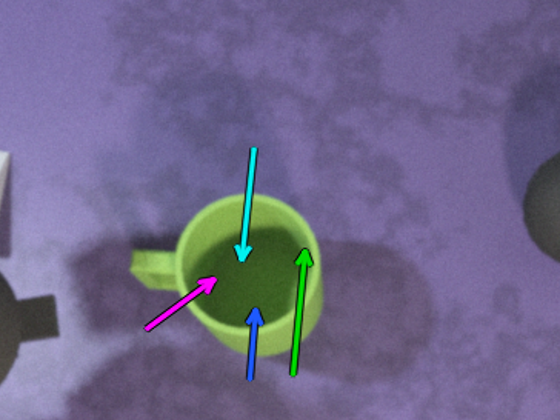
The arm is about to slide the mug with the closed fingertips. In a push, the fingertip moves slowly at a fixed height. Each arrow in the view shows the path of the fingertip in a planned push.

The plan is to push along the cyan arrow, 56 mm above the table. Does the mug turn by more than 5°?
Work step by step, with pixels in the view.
The push goes from (254, 149) to (241, 259).
In the view, it goes mostly down.
The center of mass is at (245, 281). Projected to the push's height, it's at (241, 273).
The push's line passes through the center of mass.
Pushing down, through the center of mass, slides it with almost no turn.
Answer: No
